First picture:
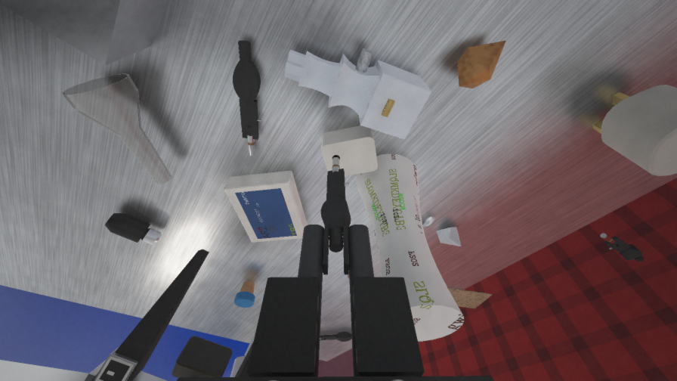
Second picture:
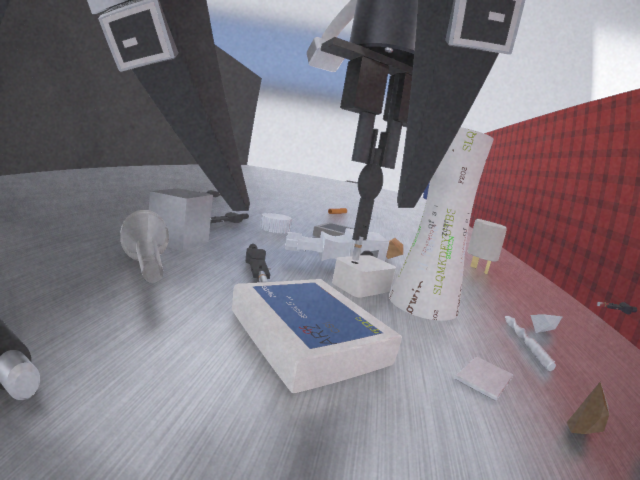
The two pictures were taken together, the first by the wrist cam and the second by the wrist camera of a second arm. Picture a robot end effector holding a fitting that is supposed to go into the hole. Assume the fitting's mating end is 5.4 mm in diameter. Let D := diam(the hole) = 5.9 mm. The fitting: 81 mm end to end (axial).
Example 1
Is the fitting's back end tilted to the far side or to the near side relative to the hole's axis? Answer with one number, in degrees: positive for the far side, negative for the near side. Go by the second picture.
0
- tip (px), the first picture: [336, 159]
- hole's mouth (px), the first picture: [336, 158]
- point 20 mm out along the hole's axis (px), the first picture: [336, 174]
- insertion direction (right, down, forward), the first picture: [-0.01, -0.64, 0.77]
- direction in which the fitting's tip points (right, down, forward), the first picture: [-0.01, -0.64, 0.77]
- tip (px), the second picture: [355, 259]
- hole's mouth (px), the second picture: [354, 262]
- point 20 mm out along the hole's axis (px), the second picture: [360, 236]
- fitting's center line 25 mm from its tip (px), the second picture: [362, 226]
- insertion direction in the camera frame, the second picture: [-0.17, 0.96, 0.24]
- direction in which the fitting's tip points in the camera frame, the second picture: [-0.17, 0.96, 0.24]
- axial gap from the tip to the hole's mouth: 2 mm
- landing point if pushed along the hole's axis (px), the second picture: [354, 262]
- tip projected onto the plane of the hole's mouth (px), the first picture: [336, 158]
